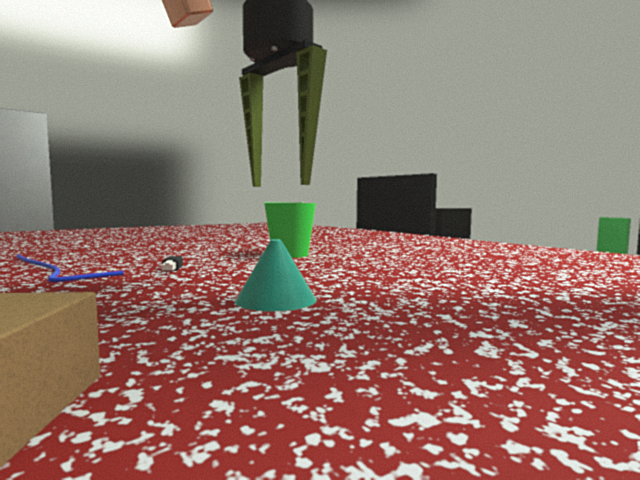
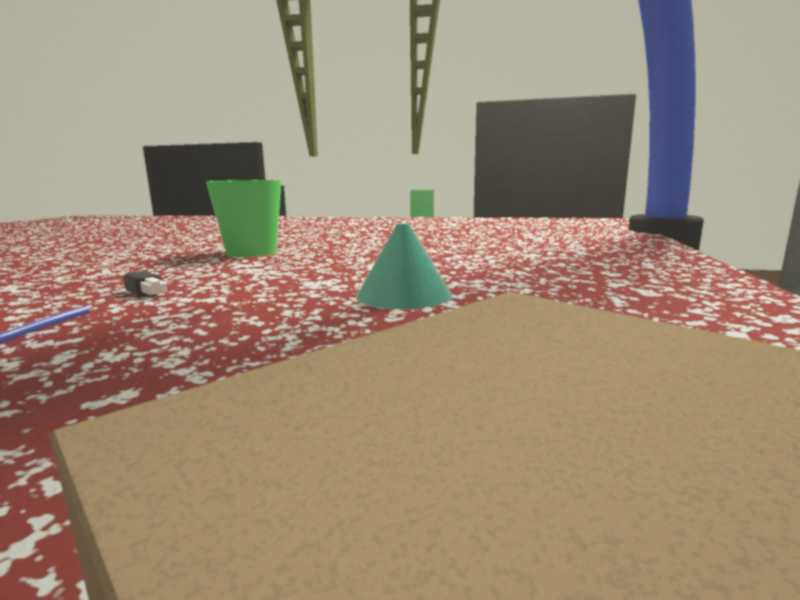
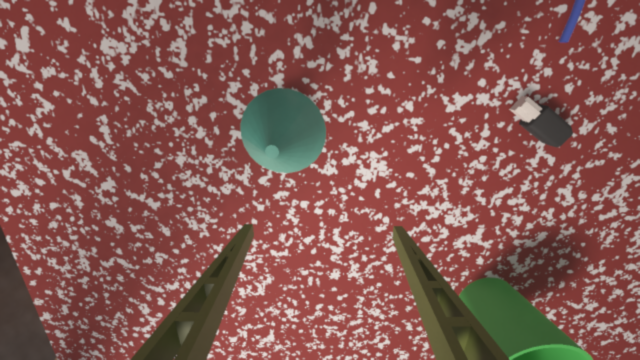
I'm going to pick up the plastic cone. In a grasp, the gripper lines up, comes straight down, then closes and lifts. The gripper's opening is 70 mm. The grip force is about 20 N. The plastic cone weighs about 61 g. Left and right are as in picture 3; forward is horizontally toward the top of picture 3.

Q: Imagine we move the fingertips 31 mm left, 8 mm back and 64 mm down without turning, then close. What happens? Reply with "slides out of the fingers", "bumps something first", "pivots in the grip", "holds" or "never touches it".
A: never touches it
